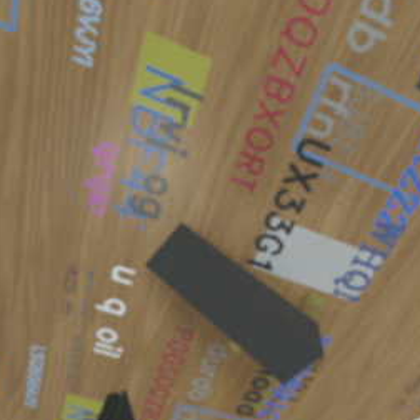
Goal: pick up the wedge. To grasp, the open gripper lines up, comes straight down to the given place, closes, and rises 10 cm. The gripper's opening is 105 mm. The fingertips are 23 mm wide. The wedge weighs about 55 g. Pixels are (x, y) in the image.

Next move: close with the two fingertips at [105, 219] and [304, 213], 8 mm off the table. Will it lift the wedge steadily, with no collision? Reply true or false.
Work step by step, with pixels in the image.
Way in: clear.
Between the pads: nothing. They close 4 mm short of it.
Answer: false
